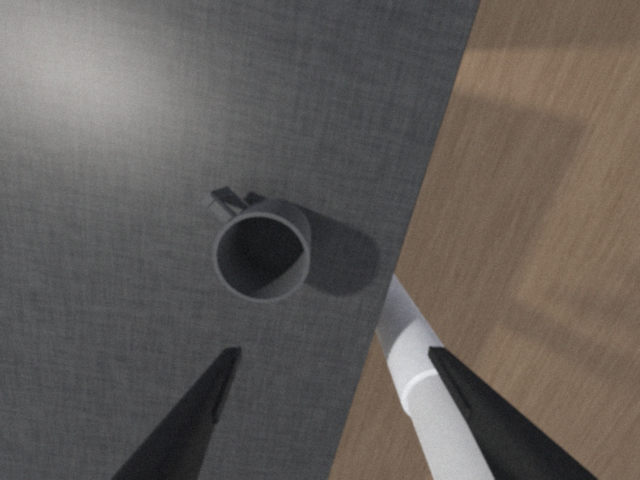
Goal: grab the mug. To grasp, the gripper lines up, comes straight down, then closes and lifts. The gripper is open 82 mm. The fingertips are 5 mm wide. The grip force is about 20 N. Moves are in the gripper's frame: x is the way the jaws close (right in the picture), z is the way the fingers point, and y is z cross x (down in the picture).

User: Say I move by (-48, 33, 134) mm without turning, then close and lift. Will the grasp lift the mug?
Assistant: No.

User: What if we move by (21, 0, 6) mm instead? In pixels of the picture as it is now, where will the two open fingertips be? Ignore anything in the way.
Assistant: (292, 343) and (468, 342)

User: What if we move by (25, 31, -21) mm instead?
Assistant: (298, 451) and (500, 449)
